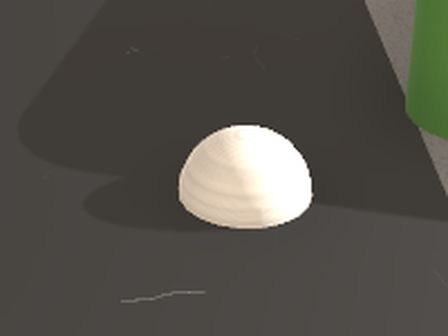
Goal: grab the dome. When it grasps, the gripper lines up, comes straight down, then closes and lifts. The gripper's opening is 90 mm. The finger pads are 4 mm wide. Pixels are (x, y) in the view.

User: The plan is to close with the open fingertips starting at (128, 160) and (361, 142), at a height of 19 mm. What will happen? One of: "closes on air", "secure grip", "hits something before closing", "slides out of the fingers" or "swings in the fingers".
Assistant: slides out of the fingers
